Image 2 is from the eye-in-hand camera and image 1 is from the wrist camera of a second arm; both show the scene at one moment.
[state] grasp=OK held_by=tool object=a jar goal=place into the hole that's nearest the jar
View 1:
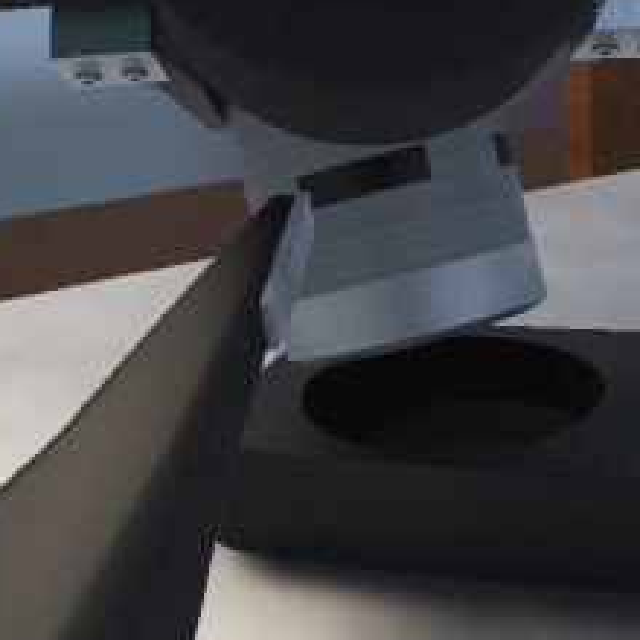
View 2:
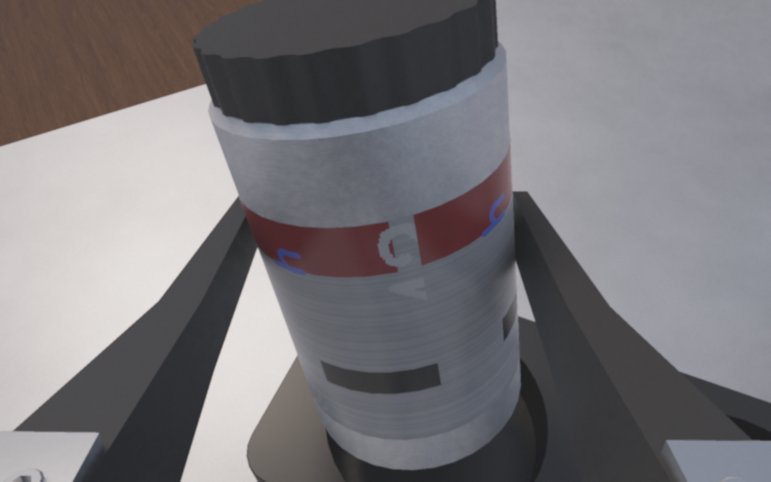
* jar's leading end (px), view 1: (419, 333)
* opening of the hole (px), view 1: (452, 387)
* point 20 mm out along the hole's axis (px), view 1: (448, 310)
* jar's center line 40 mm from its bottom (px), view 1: (379, 174)
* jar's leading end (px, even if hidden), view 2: (417, 380)
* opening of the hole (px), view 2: (435, 410)
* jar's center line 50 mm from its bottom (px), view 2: (392, 258)
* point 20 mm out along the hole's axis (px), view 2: (440, 385)
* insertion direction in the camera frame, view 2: [-0.01, 0.63, 0.77]
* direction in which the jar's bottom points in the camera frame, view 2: [0.17, 0.81, 0.57]
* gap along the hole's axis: 13.2 mm
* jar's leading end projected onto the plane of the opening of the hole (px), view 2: (415, 397)
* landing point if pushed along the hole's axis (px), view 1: (422, 383)
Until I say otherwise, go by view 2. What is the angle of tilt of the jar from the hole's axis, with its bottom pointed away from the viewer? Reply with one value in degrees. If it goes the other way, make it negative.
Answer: -13.6
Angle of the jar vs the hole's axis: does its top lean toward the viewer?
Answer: no
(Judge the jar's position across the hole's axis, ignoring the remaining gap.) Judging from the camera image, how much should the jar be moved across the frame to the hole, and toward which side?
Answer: 7.6 mm toward the right
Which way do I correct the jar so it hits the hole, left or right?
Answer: right
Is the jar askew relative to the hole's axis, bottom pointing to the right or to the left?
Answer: right
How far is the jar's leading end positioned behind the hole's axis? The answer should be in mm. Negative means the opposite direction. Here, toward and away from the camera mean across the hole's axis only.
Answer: 3.1
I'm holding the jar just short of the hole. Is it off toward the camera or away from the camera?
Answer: It's off away from the camera.
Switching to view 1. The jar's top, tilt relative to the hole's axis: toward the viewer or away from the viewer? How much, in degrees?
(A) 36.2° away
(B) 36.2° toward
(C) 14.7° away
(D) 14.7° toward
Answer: C
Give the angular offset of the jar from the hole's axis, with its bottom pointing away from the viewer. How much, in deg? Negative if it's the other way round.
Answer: -14.7
